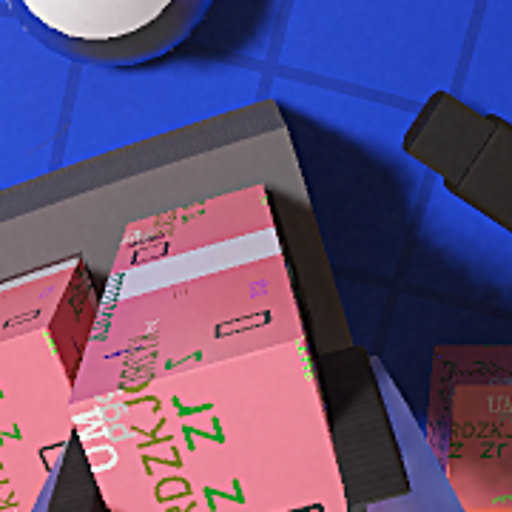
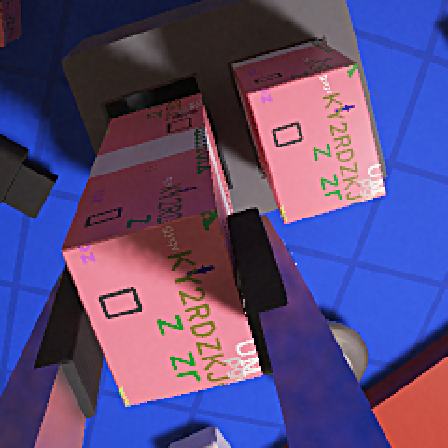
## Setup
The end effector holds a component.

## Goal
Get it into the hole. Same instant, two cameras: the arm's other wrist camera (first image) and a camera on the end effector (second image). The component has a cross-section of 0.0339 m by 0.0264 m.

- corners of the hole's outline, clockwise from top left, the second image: (104, 105), (194, 76), (229, 185), (143, 211)
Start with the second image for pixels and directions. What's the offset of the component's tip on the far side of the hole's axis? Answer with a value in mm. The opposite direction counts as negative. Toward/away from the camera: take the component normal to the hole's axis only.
+4
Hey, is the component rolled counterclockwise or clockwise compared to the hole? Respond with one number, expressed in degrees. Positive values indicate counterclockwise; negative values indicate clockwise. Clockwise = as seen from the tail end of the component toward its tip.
-2
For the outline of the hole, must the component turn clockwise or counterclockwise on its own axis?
counterclockwise
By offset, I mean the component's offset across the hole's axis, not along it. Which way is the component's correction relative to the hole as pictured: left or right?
Left
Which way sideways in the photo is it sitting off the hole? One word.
right
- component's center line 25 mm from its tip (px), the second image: (171, 189)
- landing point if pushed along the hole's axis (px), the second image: (172, 157)
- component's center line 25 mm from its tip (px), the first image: (222, 327)
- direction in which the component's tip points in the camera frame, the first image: [-0.02, -0.41, 0.91]
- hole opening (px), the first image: (227, 300)
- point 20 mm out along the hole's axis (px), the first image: (228, 334)
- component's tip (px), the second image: (172, 159)
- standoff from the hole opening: 2 mm
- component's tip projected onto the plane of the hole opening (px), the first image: (220, 282)
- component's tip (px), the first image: (220, 285)
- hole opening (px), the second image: (168, 145)
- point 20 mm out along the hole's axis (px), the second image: (167, 166)
